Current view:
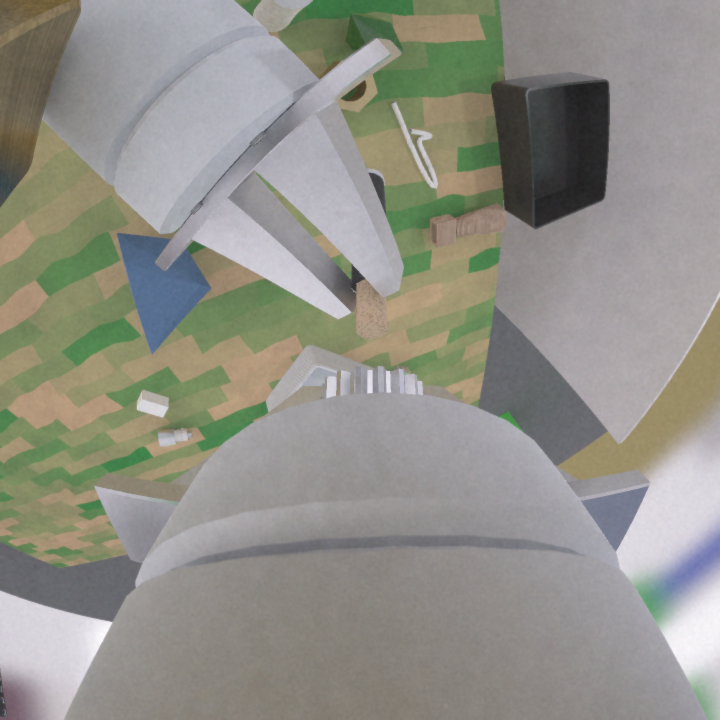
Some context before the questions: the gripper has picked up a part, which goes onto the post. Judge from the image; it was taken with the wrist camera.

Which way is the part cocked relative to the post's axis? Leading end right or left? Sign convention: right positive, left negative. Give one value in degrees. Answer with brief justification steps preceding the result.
Leading end at (372, 387)
10 mm back along its center line: (372, 416)
If it were straight, that would be at (372, 416)
The difference has a component of 0.0 px right
At about 3.17 px/mm, that's 0.0 / 3.17 = 0.0 mm
Its tail end leans asin(0.0 / 10) = 0° that way
Final answer: 0
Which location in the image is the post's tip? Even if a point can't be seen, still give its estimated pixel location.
(371, 331)
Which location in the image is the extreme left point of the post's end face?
(355, 331)
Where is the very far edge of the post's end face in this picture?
(371, 338)
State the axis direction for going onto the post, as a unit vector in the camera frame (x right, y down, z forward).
[0.00, -0.90, 0.43]
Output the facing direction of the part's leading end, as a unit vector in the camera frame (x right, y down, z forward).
[0.00, -0.90, 0.43]
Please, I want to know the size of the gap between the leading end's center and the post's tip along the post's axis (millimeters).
21.0
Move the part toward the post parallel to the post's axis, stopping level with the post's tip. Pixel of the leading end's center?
(371, 331)
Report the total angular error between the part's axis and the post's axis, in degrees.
0
